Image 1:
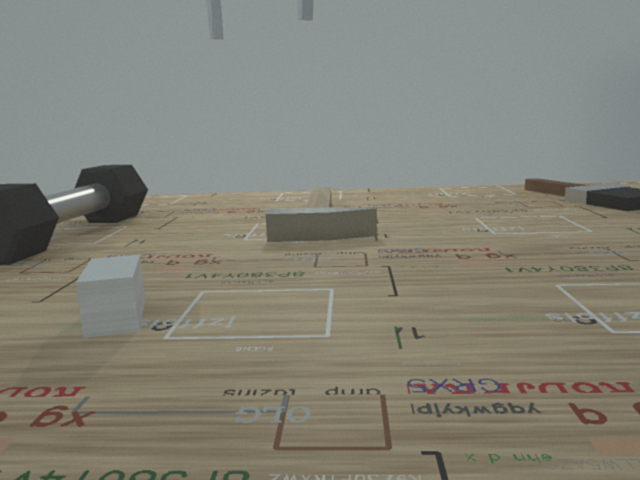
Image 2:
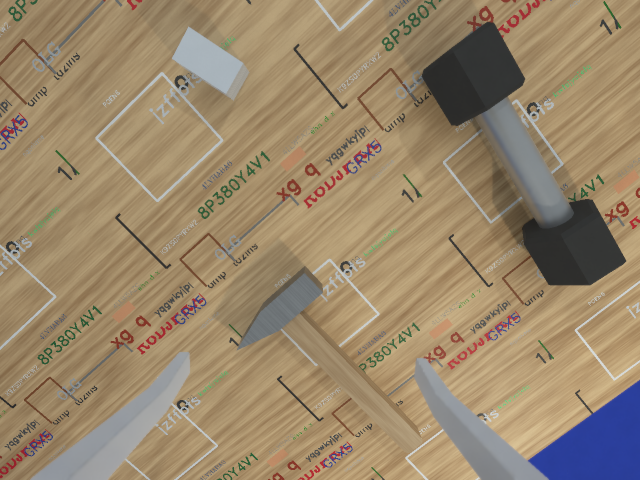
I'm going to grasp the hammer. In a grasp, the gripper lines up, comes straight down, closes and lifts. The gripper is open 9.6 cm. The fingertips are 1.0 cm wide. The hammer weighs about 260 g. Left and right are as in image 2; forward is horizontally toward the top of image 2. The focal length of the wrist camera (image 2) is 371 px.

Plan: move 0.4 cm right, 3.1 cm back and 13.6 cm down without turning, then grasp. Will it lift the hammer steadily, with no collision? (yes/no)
yes

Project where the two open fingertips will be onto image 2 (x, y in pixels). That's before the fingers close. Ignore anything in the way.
[252, 310] and [371, 313]

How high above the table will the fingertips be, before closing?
1.5 cm

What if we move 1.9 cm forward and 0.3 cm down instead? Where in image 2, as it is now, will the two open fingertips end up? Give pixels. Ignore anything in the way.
[188, 317] and [415, 324]

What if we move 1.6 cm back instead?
[192, 397] and [413, 402]

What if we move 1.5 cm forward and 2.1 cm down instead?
[201, 309] and [404, 315]

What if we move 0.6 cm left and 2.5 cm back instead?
[178, 416] and [397, 420]
